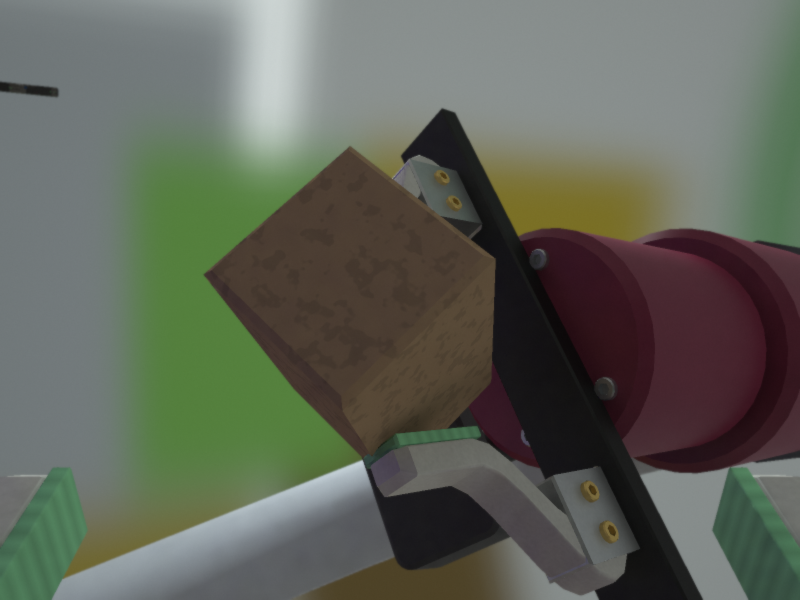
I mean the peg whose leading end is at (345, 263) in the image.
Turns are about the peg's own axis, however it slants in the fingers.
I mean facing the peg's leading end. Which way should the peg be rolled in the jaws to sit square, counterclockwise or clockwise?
clockwise

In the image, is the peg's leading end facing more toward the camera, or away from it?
toward

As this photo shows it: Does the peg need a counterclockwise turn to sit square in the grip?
no
